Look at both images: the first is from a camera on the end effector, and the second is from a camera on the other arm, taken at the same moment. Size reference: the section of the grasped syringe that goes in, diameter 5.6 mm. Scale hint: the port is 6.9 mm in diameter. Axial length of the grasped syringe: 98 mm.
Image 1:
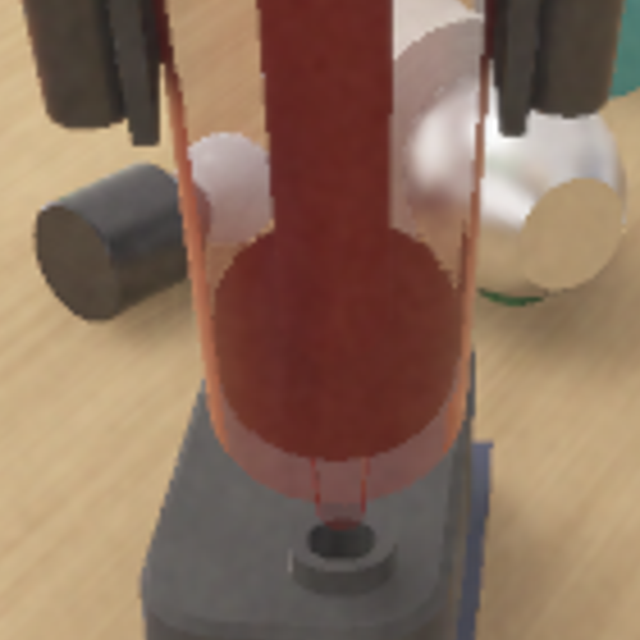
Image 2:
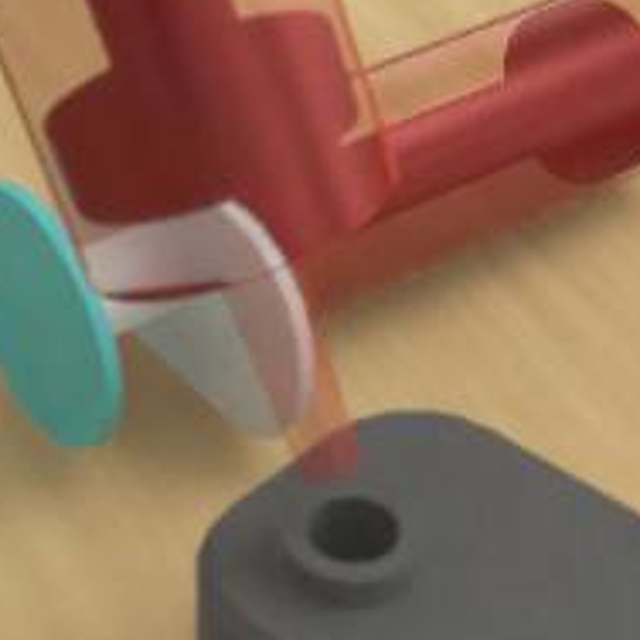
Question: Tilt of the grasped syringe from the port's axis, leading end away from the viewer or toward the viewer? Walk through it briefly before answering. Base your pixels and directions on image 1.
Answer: If it were straight, the grasped syringe would be seen about 55° from end-on
It's seen about 31° from end-on
Its top leans 55 - 31 = 24° toward the viewer, so its leading end points away from the viewer
So: Away

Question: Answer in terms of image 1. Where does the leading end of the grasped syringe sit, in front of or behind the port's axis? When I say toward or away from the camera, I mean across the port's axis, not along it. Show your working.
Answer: Image 1: leading end at (341, 509), port at (341, 539)
Image 2: leading end at (330, 466), port at (352, 529)
Let g be the gap along the axis, d the offset away from image 1's camera, and s the offset to the right in image 1
s ≈ 0.0 mm
In image 1 it looks 2.9 mm out along the axis: 0.81 g + 0.58 d = 2.9
In image 2 it looks 4.4 mm out along the axis: 0.72 g - 0.35 d - 0.6 s = 4.4
Solving: g = 5.1 mm, d = -2.1 mm
So: In front

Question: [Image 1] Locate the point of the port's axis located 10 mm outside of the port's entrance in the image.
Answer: (339, 452)

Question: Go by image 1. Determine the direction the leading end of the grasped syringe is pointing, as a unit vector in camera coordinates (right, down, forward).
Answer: [0.00, 0.41, 0.91]

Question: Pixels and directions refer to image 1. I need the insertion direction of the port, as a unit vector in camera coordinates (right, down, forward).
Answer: [0.00, 0.75, 0.66]

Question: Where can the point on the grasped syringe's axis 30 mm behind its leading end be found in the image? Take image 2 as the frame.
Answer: (187, 76)

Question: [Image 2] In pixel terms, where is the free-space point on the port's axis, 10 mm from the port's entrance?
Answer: (359, 425)

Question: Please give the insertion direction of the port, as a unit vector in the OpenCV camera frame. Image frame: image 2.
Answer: [-0.01, 0.76, 0.65]

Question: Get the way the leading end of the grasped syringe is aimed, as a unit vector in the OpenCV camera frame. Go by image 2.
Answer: [0.33, 0.86, 0.40]

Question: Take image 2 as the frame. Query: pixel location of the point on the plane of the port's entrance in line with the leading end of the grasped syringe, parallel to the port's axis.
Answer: (327, 517)

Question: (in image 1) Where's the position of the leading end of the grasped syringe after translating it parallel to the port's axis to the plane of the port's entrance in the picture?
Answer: (342, 552)
